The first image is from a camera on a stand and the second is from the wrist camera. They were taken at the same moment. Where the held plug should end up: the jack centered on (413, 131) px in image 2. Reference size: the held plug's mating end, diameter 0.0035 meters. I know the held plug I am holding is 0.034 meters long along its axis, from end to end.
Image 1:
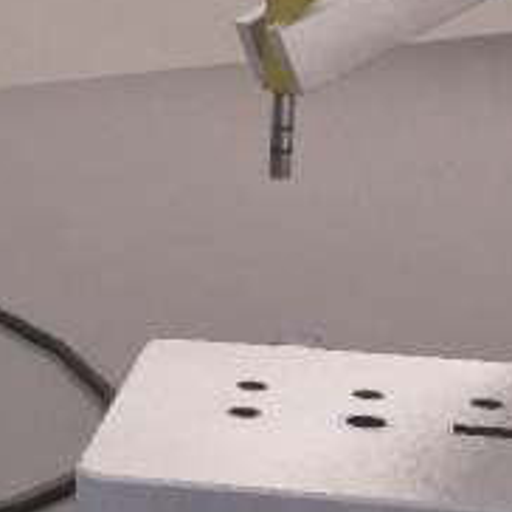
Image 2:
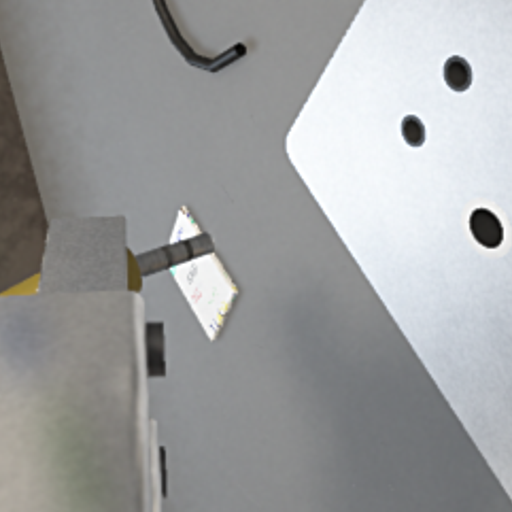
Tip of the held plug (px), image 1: x=279, y=179
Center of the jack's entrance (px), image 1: x=244, y=412
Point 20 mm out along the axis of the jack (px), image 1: x=250, y=299
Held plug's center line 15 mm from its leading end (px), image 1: x=284, y=83
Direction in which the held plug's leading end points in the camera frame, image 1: [-0.02, 0.95, 0.32]
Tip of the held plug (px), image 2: x=210, y=241
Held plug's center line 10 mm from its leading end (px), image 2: x=154, y=261
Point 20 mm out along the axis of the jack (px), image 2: x=324, y=158
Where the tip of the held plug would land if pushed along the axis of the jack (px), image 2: x=406, y=174
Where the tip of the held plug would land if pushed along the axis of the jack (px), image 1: x=264, y=429
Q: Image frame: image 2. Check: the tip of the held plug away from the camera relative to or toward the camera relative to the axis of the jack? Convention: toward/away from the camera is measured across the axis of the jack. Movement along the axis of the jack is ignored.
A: Away
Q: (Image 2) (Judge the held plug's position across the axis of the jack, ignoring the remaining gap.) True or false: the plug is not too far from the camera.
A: False
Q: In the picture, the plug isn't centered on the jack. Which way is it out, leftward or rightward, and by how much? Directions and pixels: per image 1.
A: Rightward, 4 mm
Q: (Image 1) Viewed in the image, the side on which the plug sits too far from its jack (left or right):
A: Right
